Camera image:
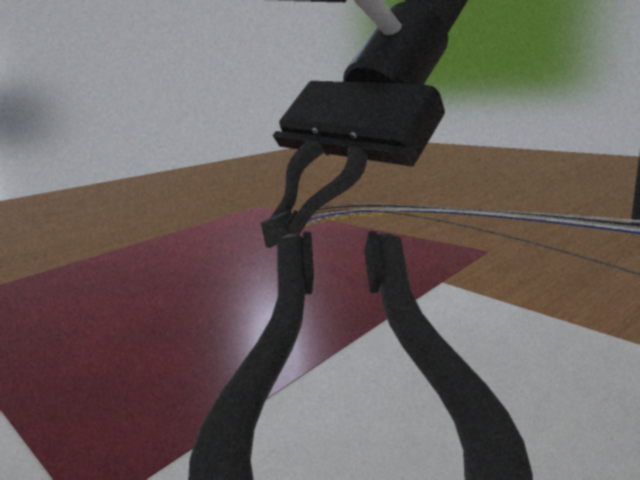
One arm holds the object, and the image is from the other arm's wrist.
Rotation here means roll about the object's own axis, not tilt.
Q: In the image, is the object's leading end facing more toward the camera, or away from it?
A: toward
